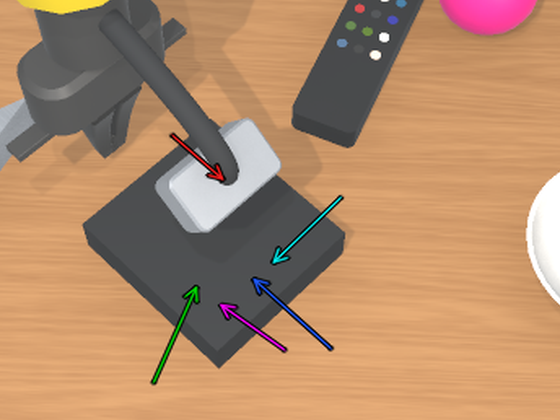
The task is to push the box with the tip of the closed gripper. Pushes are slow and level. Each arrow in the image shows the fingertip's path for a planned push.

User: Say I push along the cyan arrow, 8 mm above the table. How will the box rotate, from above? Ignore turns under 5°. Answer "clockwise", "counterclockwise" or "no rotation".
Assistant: clockwise
